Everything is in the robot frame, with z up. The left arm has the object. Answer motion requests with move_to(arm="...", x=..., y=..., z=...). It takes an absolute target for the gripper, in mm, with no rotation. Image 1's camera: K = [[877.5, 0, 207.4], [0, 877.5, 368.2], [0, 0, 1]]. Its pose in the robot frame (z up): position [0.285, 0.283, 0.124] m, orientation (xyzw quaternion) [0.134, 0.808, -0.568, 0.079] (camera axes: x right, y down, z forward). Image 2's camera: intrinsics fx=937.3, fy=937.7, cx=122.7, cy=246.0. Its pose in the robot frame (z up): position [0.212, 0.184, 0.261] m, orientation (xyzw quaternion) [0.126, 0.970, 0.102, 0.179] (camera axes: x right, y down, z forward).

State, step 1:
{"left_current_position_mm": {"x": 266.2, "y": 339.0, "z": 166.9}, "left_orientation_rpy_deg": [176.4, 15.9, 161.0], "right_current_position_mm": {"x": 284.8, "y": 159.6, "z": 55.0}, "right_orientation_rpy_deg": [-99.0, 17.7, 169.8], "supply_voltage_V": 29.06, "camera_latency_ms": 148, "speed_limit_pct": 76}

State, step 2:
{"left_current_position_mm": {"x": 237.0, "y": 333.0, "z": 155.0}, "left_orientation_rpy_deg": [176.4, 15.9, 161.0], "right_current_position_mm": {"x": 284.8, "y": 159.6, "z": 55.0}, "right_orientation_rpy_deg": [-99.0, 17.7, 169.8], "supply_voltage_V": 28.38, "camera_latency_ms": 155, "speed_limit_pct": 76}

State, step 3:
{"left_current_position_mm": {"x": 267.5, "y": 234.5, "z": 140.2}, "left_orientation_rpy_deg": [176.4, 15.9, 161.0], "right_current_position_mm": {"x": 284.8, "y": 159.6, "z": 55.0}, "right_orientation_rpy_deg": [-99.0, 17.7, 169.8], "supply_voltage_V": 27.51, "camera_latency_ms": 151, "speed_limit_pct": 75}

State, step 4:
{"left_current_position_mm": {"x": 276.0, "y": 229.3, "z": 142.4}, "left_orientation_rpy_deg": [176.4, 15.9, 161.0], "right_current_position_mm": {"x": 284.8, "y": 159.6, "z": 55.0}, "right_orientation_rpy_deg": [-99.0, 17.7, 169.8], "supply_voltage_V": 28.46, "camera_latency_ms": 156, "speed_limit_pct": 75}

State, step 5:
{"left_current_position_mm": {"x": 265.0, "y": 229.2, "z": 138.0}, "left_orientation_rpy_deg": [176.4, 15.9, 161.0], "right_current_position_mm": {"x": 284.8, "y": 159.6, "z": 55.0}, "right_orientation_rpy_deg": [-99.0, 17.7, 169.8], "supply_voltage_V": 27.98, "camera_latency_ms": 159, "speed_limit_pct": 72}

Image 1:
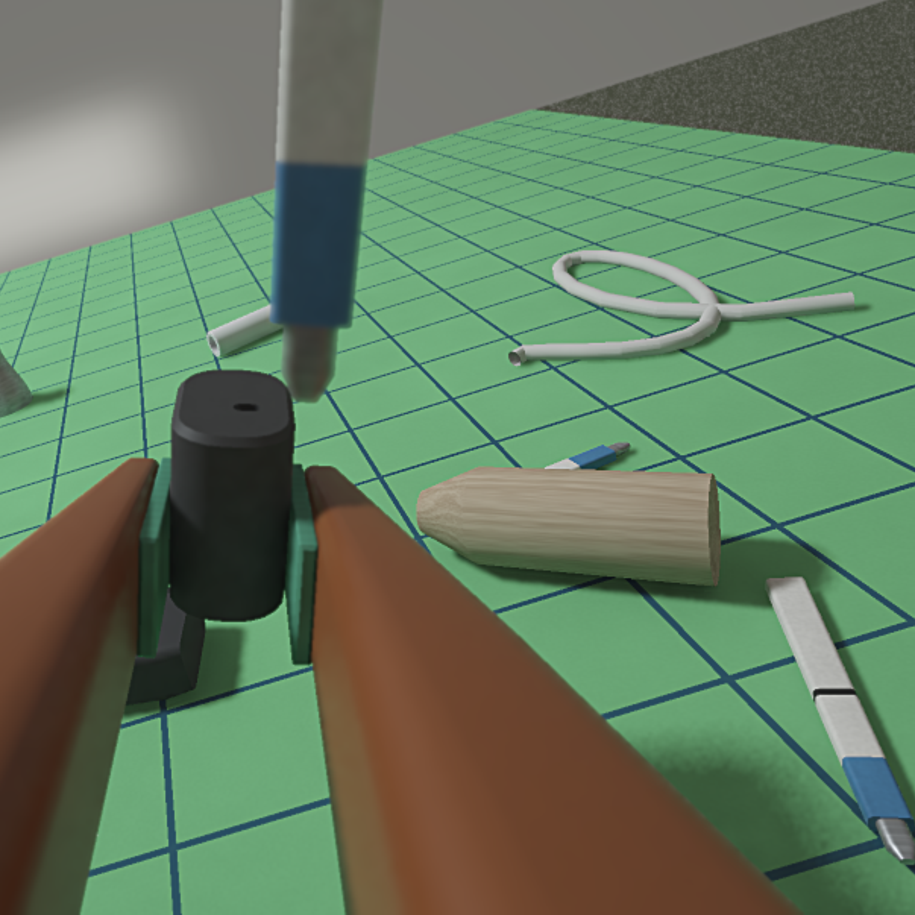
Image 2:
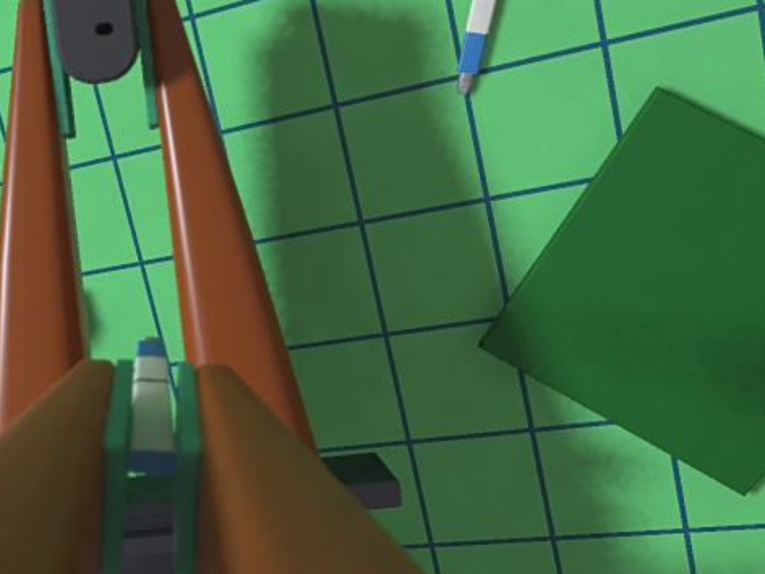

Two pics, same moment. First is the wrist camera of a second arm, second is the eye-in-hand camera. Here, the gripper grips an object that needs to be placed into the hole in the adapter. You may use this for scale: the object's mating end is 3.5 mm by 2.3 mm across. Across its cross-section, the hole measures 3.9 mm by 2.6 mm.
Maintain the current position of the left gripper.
move_to(arm="left", x=265.0, y=229.2, z=138.0)
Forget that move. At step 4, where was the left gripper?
{"x": 276.0, "y": 229.3, "z": 142.4}
